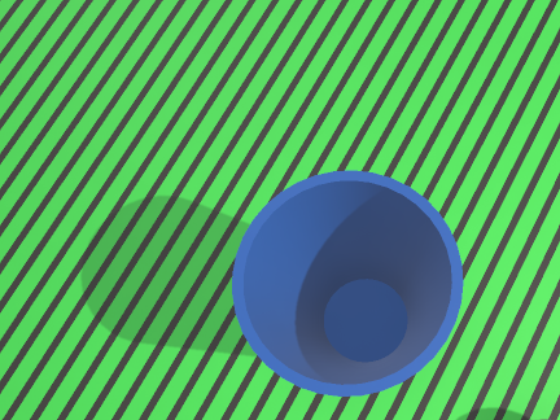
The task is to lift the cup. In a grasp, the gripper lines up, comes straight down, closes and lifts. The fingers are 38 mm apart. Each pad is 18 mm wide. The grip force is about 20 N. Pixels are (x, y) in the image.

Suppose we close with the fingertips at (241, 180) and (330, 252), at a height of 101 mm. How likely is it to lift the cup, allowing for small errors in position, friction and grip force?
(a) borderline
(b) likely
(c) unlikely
a
